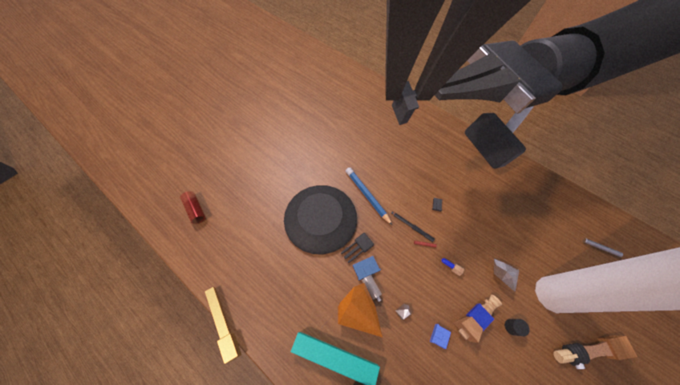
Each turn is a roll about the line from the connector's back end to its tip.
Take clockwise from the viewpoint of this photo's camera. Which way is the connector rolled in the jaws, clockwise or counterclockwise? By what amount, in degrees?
18.4 deg counterclockwise
